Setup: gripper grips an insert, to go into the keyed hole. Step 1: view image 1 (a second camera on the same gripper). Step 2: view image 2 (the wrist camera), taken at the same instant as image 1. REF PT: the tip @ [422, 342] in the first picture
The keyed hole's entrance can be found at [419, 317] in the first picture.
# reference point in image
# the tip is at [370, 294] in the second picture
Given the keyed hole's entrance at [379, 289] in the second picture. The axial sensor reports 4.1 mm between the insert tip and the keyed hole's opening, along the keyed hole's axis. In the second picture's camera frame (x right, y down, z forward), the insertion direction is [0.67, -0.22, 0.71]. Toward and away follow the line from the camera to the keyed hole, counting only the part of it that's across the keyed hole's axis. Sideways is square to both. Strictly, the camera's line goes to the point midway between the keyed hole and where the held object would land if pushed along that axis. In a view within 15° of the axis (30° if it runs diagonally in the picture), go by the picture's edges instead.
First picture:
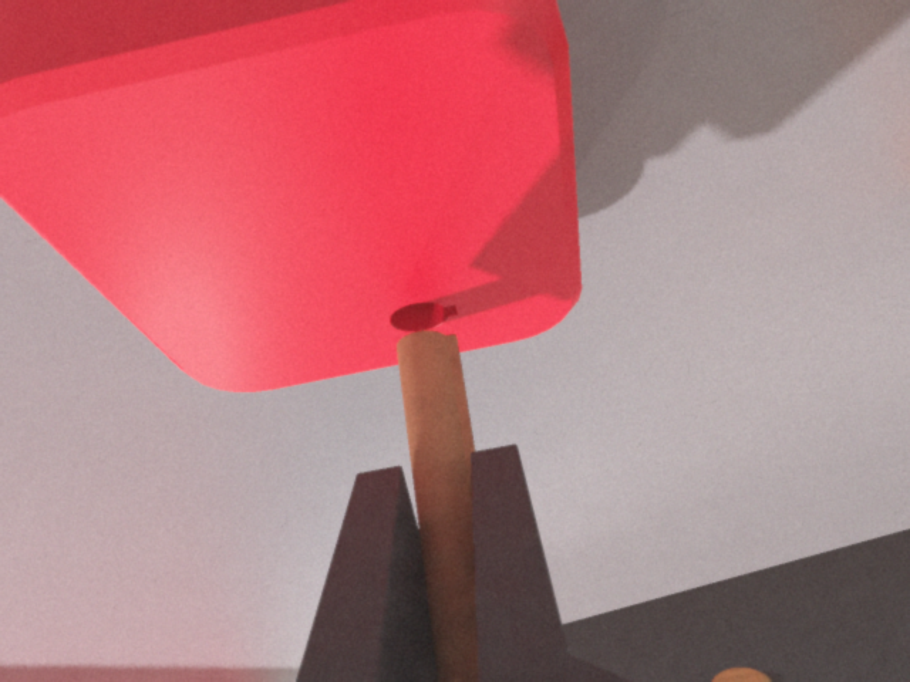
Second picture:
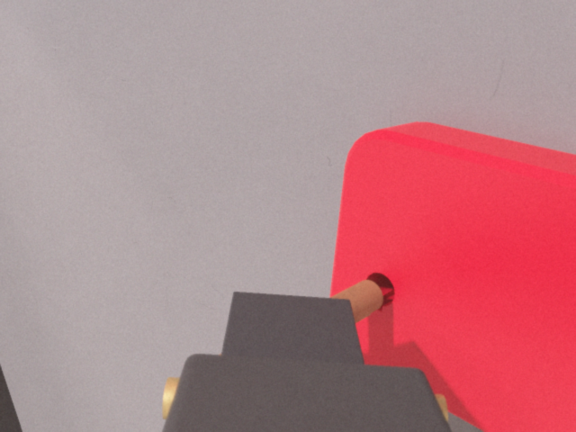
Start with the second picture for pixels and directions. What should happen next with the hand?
It's lined up and straight, so push it straight in.
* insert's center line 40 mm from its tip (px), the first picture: [461, 621]
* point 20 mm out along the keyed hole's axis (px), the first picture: [437, 443]
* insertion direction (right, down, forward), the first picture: [-0.14, -0.88, 0.45]
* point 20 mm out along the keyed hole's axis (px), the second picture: [329, 317]
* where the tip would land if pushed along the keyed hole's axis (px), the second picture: [379, 289]
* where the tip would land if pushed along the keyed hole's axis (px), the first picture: [418, 317]
